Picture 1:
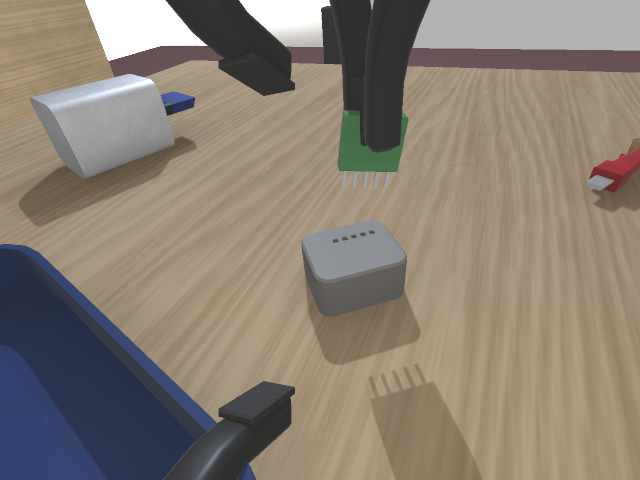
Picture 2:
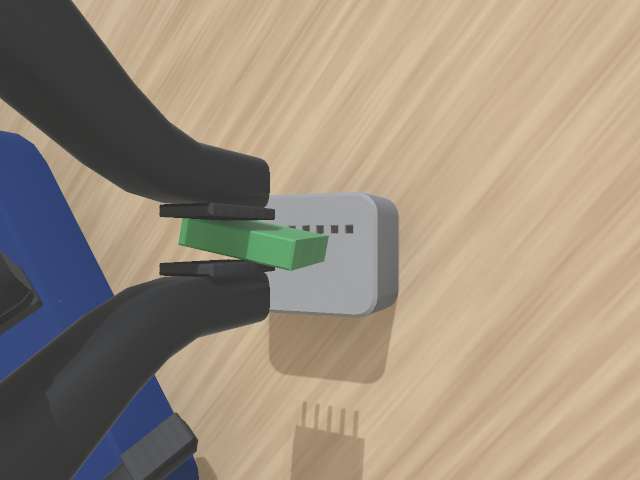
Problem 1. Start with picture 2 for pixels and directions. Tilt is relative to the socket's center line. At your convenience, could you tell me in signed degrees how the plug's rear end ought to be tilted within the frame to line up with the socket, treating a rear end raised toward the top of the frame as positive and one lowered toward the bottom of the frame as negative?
+2°
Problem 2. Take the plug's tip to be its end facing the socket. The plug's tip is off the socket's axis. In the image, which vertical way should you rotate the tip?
Down
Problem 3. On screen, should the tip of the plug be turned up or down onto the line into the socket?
down
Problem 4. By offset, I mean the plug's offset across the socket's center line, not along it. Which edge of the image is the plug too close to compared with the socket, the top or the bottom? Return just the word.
bottom
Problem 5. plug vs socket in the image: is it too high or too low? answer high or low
low
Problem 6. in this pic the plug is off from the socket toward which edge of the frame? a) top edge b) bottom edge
b
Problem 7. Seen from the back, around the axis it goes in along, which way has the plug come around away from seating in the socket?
Clockwise
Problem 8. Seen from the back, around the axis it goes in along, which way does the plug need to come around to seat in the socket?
Counterclockwise
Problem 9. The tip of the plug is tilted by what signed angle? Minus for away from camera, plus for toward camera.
-7°
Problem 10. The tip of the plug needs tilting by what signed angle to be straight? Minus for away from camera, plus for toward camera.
+7°
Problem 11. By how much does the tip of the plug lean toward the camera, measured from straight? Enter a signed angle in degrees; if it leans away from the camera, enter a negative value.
-7°
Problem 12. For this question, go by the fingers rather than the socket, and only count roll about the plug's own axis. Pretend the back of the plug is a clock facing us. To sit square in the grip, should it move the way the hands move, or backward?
It should move backward, 12°.
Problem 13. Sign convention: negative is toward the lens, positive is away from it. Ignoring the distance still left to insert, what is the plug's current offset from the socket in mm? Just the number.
-3
